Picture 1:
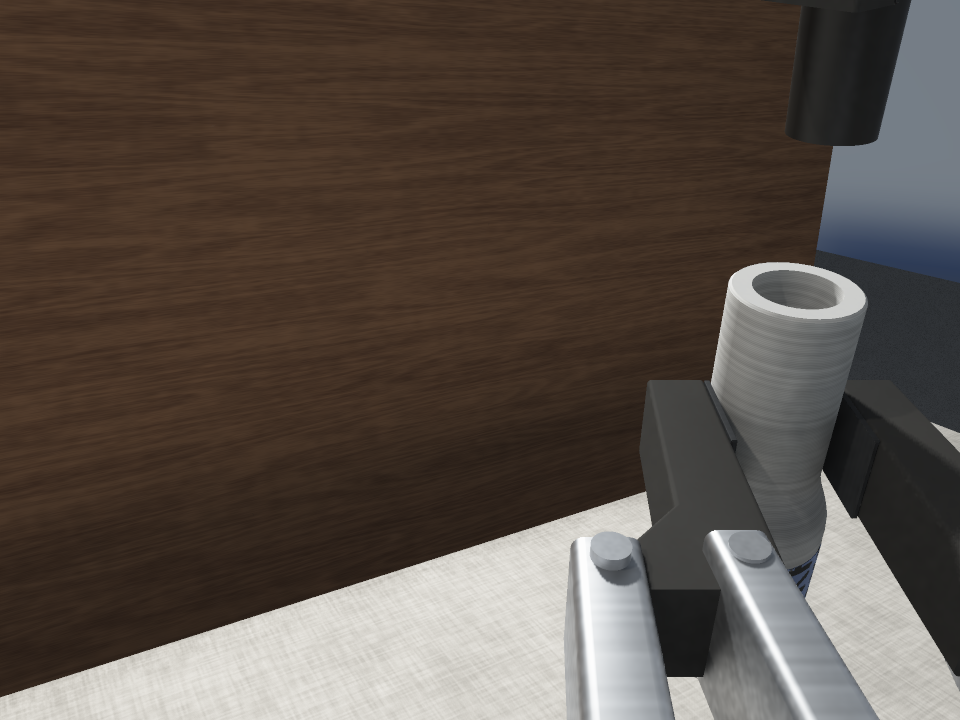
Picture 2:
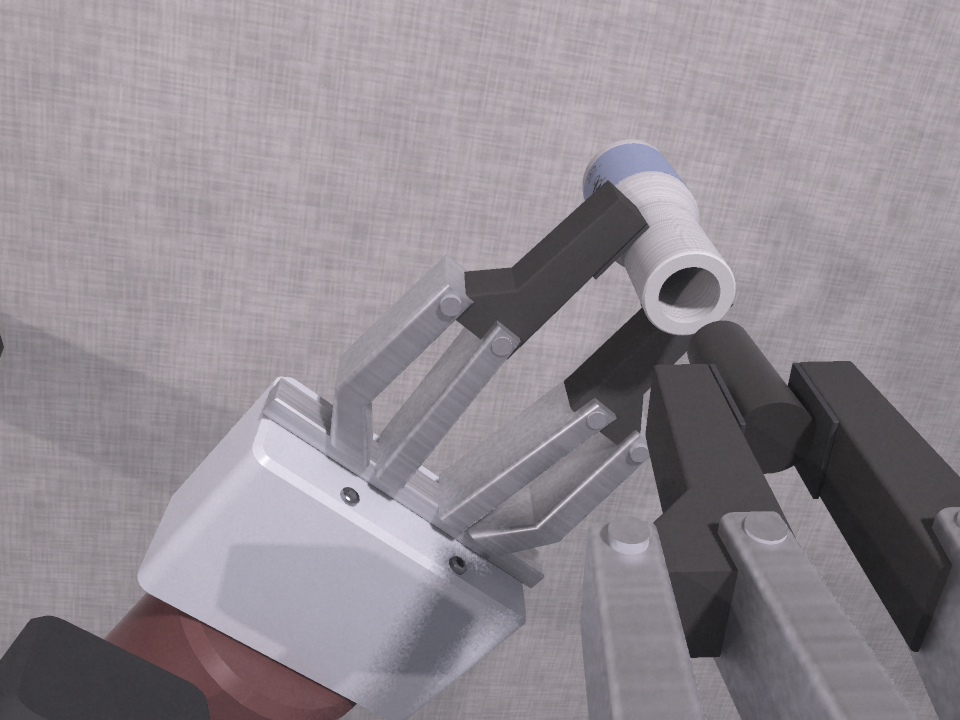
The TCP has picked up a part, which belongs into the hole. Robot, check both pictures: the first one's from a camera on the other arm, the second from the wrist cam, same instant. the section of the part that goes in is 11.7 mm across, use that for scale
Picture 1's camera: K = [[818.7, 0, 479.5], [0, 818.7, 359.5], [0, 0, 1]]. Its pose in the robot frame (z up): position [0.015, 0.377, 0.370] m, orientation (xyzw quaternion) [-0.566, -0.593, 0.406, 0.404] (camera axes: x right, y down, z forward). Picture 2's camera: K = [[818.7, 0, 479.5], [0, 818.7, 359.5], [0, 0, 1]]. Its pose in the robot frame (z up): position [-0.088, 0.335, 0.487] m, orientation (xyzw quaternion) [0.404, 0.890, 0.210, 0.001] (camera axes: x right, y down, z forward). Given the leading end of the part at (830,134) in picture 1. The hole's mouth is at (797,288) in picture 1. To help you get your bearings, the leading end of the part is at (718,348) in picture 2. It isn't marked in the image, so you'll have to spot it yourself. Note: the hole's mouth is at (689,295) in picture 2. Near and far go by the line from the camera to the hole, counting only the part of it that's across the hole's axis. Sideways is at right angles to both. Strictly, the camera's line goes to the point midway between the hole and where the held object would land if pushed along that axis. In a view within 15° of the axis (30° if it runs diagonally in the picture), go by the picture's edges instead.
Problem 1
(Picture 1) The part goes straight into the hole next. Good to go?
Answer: Yes. It's lined up and straight, so push it straight in.
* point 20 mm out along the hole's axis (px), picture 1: (829,147)
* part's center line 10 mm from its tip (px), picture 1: (846,50)
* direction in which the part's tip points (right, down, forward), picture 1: [0.03, 0.86, 0.50]
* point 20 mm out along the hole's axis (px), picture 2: (717,344)
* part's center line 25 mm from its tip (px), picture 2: (764,425)
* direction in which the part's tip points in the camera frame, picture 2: [-0.02, -0.47, 0.88]
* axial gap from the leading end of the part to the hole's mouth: 21.7 mm
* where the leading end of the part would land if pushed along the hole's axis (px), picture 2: (688,295)
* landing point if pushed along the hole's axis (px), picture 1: (795,289)
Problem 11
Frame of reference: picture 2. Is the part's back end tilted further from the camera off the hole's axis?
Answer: no
